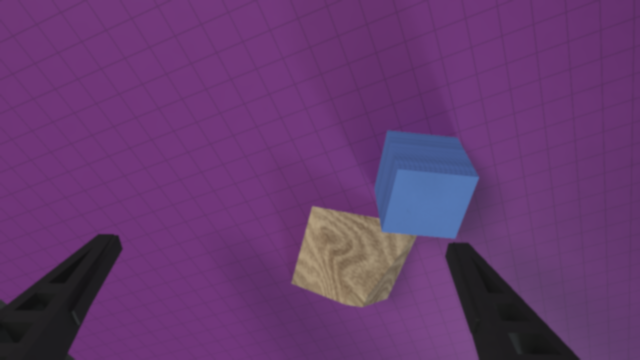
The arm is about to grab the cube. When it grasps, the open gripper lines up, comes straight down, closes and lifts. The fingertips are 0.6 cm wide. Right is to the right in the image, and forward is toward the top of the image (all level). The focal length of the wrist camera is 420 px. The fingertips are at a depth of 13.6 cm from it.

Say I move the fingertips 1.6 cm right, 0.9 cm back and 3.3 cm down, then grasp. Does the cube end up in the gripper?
No.

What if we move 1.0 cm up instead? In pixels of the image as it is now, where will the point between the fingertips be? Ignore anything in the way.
(281, 268)

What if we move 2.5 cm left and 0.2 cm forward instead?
(205, 239)
